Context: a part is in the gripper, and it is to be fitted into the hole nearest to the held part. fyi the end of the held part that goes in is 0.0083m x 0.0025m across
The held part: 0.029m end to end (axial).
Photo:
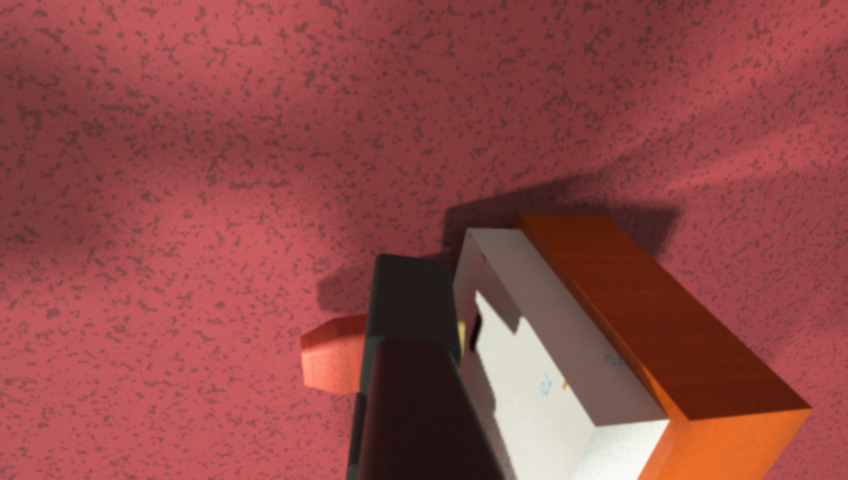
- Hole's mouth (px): [475, 332]
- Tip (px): [462, 337]
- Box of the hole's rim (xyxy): [469, 313, 482, 352]
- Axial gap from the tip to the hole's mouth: 3 mm
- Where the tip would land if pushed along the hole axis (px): [478, 337]
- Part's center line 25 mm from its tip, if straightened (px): [325, 343]
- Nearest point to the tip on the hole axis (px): [460, 333]

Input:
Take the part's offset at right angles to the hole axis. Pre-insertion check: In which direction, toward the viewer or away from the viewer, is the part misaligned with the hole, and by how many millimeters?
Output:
Toward the viewer, 1 mm

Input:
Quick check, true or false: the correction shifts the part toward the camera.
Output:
False

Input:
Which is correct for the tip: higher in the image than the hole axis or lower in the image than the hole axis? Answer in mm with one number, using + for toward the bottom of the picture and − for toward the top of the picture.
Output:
1

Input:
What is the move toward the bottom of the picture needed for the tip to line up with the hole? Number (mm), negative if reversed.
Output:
-1

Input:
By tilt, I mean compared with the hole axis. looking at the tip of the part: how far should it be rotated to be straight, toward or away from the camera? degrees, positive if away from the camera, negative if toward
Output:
+7°

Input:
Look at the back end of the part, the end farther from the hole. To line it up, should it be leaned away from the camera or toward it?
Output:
Toward it

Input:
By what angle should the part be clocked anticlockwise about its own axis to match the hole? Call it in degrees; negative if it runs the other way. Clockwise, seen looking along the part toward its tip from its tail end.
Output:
-5

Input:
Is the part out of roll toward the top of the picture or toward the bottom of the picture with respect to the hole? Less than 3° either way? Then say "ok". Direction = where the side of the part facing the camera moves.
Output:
Up
